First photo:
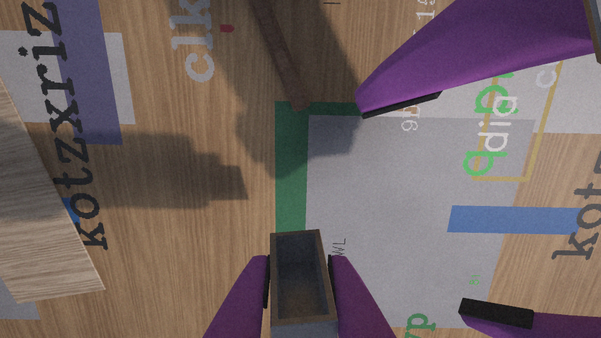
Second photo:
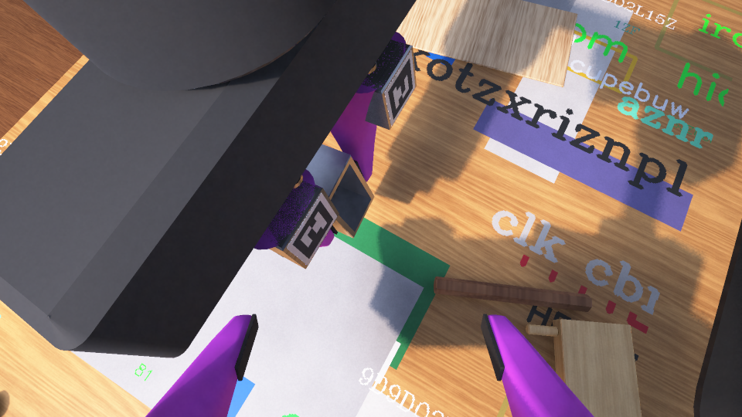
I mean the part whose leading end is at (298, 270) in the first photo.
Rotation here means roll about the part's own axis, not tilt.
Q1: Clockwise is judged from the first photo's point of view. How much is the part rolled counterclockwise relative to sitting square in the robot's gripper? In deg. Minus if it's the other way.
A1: 5

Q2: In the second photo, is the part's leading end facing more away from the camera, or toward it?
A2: toward
